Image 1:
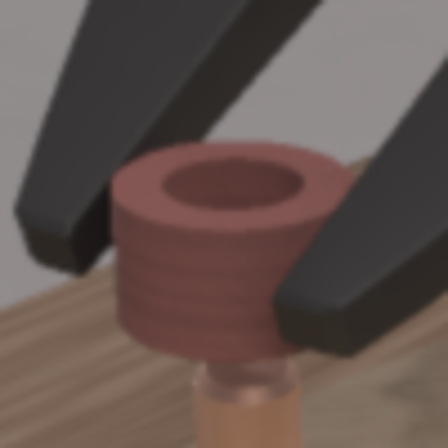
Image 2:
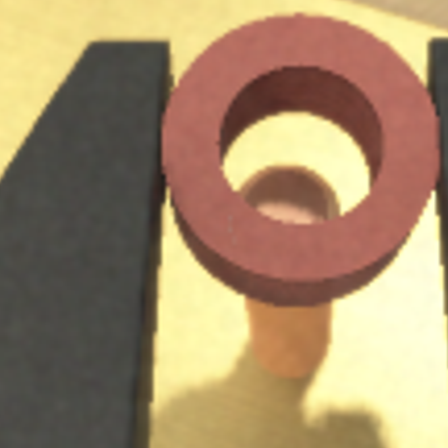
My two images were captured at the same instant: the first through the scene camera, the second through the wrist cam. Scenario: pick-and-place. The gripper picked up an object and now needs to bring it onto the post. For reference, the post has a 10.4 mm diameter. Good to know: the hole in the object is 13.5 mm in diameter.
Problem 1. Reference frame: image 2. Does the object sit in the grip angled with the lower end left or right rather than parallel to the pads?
left

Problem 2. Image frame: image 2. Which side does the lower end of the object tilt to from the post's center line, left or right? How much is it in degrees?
3 deg left

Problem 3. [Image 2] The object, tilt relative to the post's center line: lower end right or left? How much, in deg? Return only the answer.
3 deg left

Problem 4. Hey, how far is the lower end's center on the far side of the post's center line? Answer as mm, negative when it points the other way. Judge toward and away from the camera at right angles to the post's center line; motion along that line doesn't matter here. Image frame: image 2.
0

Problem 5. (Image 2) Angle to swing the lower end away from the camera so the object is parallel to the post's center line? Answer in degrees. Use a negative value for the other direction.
-5

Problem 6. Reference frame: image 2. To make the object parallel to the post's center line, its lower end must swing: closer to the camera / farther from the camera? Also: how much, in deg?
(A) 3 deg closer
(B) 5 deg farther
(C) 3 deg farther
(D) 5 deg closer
D
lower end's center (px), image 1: [234, 314]
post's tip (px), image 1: [246, 366]
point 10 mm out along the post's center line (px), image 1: [244, 275]
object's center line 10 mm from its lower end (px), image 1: [233, 216]
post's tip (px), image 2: [286, 209]
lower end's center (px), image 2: [294, 184]
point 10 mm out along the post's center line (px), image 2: [284, 172]
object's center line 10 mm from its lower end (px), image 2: [299, 154]
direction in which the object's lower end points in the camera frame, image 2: [-0.06, 0.44, 0.90]
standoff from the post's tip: 6 mm
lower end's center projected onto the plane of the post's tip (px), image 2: [295, 205]
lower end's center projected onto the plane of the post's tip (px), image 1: [236, 366]

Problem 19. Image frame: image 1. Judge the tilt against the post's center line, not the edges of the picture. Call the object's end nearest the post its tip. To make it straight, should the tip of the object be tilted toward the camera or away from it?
The tip should be tilted 6° away from the camera.

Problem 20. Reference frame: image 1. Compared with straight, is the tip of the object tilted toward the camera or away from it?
The tip is tilted 6° toward the camera.

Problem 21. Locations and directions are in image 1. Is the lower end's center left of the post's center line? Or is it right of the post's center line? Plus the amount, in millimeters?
1 mm left

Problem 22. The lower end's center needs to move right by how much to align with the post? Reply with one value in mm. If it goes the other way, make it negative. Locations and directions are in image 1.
1
